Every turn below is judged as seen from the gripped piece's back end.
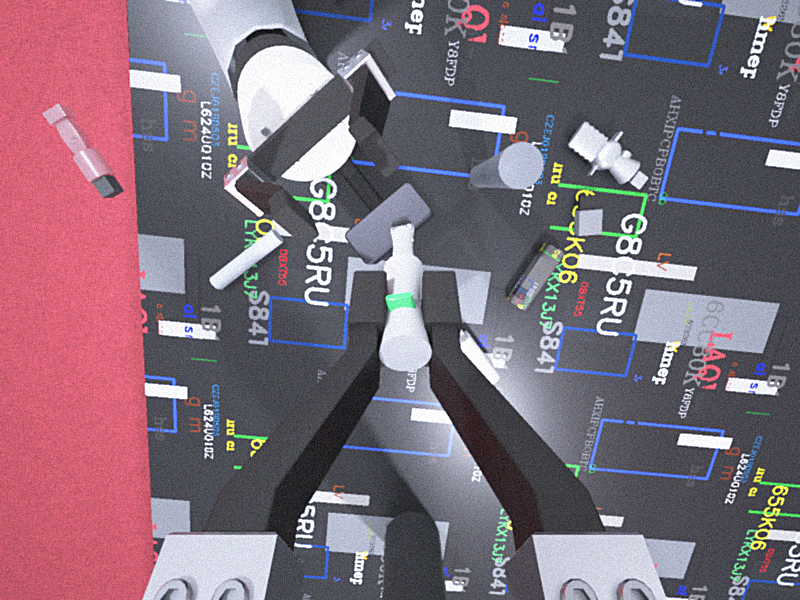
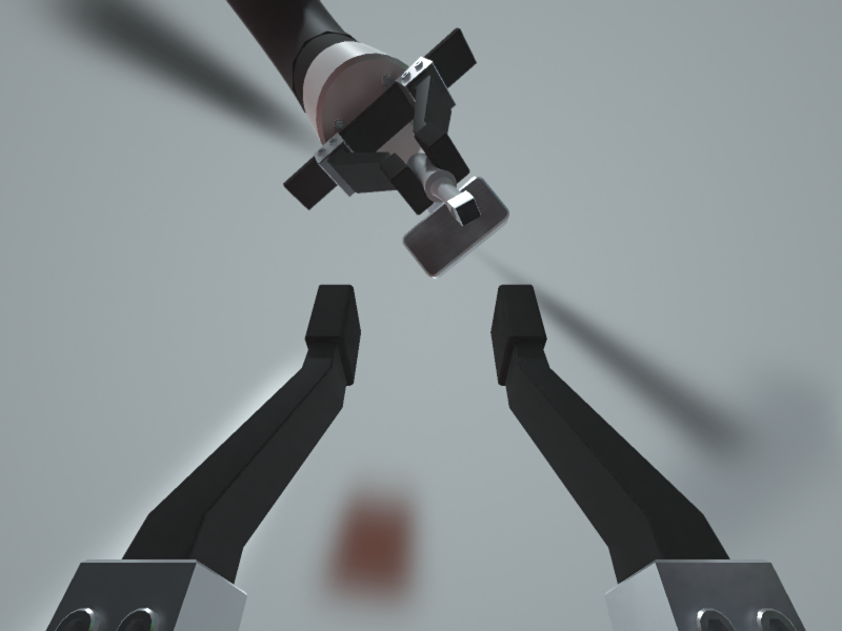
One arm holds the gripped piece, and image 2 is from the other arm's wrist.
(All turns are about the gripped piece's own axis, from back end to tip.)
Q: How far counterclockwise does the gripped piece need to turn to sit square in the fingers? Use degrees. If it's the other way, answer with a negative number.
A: -11.0

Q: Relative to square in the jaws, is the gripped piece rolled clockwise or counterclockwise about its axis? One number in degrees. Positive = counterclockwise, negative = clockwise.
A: 11.0
